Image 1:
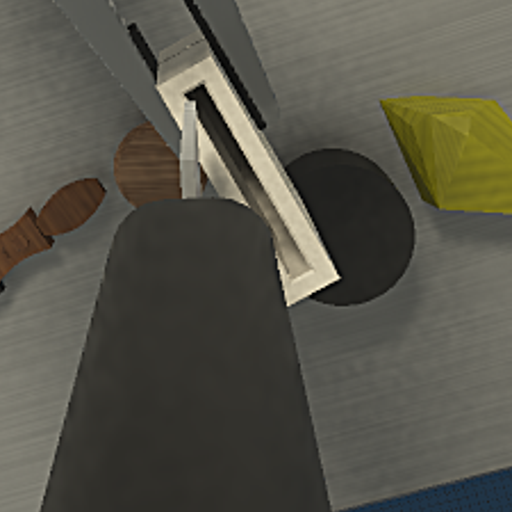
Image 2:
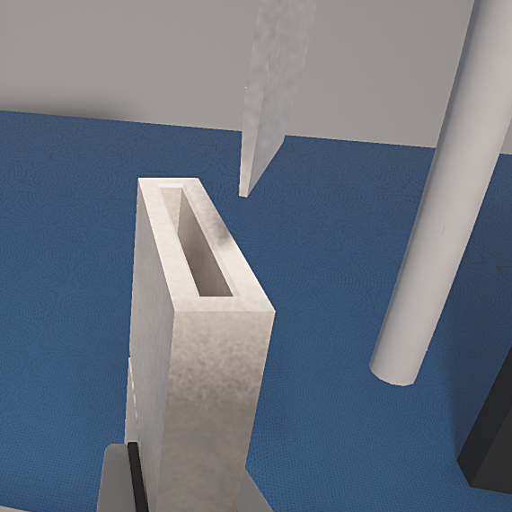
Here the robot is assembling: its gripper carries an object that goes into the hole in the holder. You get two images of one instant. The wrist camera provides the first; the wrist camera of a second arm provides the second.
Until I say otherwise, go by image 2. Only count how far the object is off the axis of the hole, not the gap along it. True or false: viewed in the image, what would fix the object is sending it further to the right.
False

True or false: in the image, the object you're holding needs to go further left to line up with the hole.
True

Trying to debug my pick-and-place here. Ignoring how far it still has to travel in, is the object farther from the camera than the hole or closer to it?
Closer
